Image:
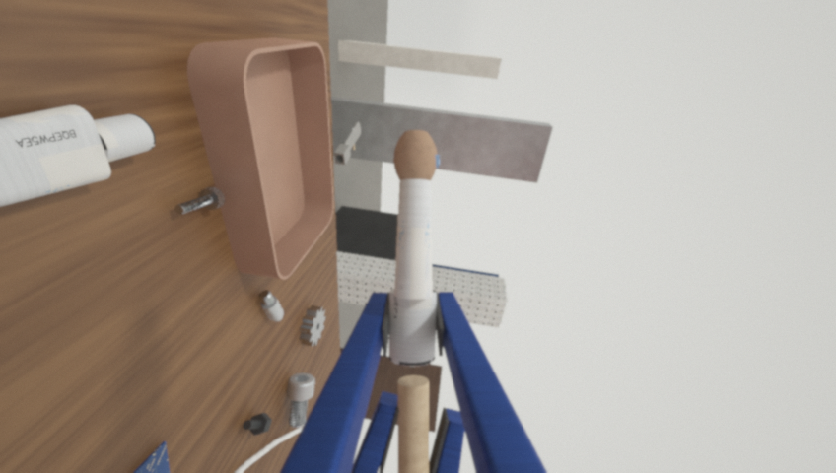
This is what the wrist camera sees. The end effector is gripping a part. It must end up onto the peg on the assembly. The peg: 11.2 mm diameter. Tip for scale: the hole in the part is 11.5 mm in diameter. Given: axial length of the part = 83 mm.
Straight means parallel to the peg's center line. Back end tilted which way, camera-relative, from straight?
Toward the camera.

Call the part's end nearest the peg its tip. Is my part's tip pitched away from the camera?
Yes.

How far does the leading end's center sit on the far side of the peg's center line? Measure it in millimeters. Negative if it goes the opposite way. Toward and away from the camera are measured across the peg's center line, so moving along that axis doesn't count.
1.6

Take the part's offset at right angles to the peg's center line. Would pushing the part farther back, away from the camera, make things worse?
Yes

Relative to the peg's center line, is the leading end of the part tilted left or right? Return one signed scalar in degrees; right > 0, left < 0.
-1

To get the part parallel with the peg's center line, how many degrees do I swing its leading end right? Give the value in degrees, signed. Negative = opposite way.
1

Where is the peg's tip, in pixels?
(413, 381)

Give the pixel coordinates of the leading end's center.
(412, 357)

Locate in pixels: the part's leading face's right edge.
(435, 357)

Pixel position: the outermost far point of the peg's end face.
(413, 375)

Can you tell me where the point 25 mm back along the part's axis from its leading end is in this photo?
(413, 290)

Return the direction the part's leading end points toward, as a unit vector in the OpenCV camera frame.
[-0.02, 1.00, 0.02]

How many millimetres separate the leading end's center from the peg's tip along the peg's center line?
7.9 mm

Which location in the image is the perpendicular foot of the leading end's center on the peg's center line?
(413, 359)

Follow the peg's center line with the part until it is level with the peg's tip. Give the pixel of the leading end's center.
(412, 379)
